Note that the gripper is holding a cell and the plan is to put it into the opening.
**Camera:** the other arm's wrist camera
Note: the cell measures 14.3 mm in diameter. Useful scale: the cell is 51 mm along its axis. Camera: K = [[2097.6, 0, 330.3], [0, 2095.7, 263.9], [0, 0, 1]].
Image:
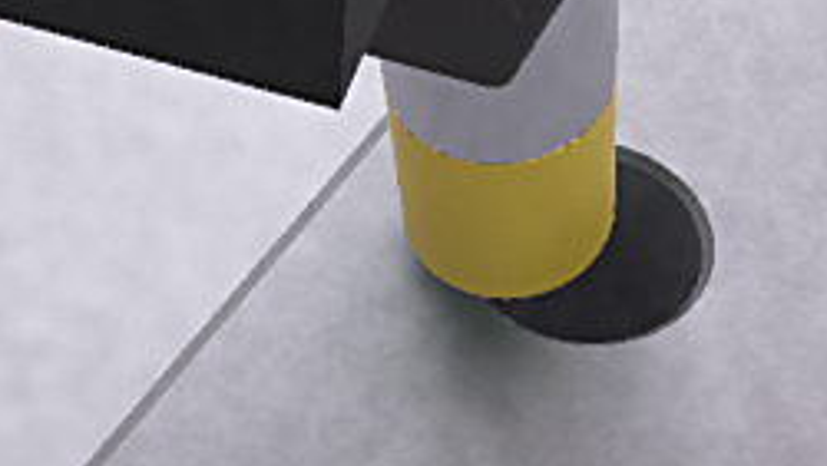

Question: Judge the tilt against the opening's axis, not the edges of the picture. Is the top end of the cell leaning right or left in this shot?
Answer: Left.
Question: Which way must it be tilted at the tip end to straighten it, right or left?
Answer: left
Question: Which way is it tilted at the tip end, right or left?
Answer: right
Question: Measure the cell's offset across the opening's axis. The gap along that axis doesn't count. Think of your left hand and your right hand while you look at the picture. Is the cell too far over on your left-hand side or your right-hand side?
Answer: It's too far over on the left-hand side.
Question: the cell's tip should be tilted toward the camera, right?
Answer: yes
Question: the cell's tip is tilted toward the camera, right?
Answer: no
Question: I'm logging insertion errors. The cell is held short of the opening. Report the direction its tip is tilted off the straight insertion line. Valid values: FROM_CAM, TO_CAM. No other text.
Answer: FROM_CAM
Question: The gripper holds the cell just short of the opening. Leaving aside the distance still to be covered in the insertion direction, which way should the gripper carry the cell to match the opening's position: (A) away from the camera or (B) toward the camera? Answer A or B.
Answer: B
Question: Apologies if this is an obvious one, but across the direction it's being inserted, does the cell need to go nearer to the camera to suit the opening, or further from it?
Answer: nearer
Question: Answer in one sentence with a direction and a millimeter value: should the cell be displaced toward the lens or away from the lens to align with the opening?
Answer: It should be displaced 1 mm toward the lens.
